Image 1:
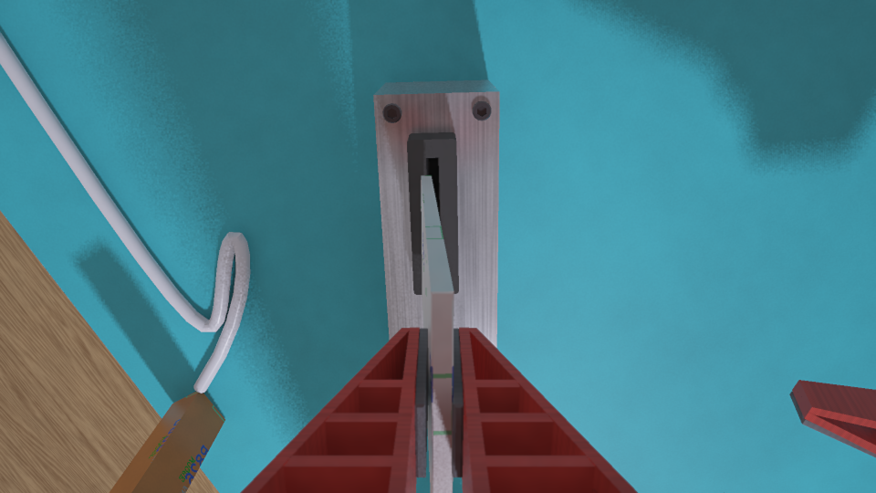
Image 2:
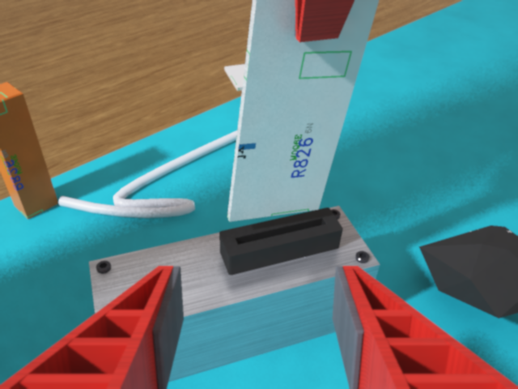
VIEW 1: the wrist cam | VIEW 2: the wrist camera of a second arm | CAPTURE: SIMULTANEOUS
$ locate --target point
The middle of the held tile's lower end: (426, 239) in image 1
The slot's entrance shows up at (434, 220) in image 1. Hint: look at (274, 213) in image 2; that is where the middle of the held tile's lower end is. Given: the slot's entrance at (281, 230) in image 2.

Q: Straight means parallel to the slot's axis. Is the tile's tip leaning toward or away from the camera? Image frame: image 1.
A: It's leaning away from the camera.
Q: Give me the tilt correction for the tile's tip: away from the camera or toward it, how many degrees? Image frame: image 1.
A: Toward the camera, 5°
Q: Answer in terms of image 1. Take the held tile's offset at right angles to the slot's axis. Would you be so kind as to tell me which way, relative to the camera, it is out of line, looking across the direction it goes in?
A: Away from the camera
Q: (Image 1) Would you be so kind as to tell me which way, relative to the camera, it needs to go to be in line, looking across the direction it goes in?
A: Toward the camera
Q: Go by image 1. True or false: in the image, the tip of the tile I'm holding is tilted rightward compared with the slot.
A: False
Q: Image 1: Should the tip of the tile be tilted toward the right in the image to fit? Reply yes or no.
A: yes
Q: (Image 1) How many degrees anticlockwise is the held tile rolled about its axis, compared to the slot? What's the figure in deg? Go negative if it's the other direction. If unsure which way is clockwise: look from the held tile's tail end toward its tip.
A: -1
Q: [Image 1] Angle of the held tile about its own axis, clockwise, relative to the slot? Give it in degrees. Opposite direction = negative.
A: 1
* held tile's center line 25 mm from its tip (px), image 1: (428, 265)
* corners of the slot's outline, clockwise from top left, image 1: (425, 158), (438, 157), (441, 278), (430, 279)
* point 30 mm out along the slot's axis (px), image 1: (433, 256)
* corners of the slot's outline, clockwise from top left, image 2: (235, 237), (322, 217), (326, 223), (238, 244)
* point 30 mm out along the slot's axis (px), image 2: (286, 173)
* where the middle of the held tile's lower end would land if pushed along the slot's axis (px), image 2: (272, 228)
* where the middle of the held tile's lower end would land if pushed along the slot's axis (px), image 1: (427, 230)
